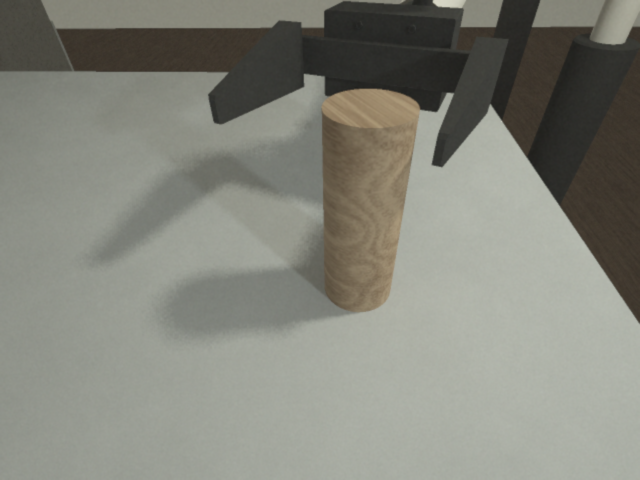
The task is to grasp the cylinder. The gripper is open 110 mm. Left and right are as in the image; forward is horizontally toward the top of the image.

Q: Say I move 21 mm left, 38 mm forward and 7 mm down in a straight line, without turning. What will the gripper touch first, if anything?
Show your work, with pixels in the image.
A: Path of the gripper's tip: (314, 129) to (277, 111)
Height above the table: 104 mm to 97 mm
After 13 mm, a finger hits the cylinder at (415, 131).
Answer: The cylinder
